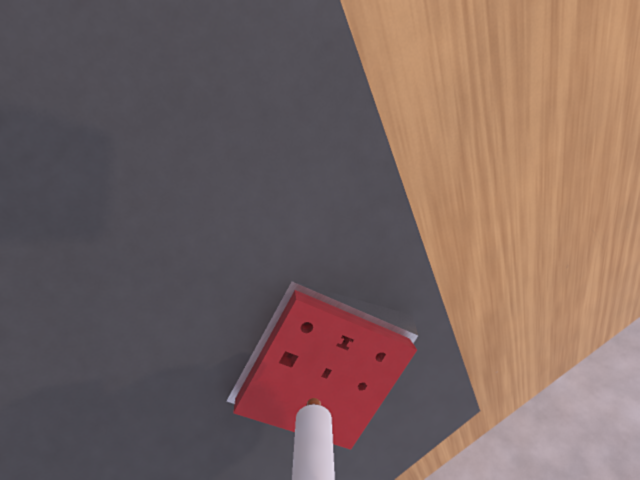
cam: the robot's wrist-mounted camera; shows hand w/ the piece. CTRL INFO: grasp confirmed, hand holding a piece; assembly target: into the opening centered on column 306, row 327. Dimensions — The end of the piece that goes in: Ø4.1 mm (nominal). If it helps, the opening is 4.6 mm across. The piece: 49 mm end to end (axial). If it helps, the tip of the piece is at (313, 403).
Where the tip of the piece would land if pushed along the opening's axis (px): (304, 343)
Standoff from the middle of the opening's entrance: 29.9 mm
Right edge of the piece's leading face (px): (320, 402)
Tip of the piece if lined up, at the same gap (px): (317, 384)
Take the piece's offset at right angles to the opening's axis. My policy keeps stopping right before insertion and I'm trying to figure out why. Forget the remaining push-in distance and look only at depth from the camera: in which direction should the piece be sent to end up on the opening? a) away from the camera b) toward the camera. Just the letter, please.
b
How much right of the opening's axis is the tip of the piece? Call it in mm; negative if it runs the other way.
-1.9
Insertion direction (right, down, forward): [-0.13, -0.31, 0.94]
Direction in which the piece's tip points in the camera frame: [-0.01, -0.31, 0.95]
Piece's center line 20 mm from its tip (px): (313, 466)
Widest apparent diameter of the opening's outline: 13 px
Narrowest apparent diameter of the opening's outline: 11 px
